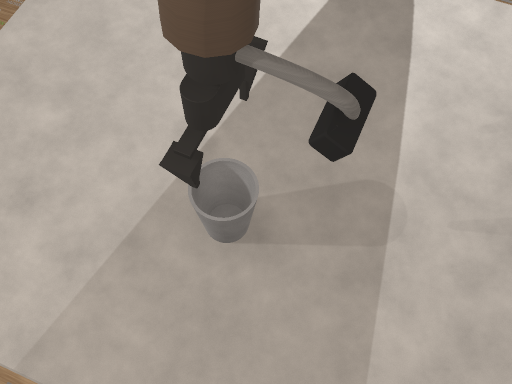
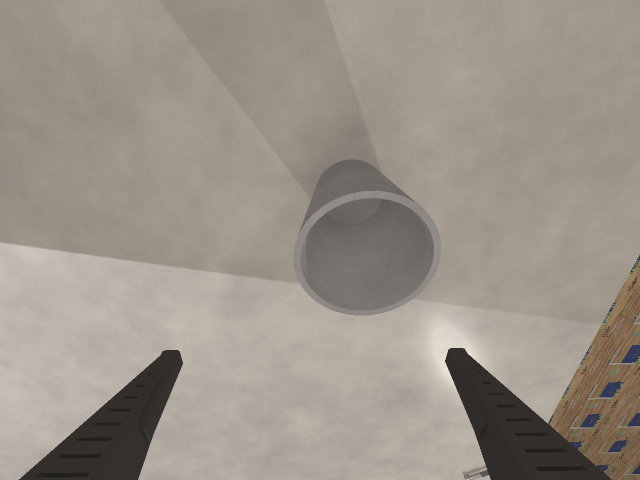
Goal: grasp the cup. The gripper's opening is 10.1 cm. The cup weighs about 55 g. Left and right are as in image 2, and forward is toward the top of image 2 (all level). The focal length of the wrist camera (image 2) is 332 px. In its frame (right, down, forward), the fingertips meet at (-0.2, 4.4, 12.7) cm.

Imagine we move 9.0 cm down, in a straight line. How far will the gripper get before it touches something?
About 4.7 cm

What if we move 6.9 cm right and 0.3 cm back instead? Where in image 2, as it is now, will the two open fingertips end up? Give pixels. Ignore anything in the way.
(361, 359) and (618, 357)

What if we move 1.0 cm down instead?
(190, 337) and (438, 335)

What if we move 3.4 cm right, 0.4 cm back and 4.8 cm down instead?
(282, 286) and (477, 285)

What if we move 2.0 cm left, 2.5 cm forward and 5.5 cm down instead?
(169, 230) and (377, 230)
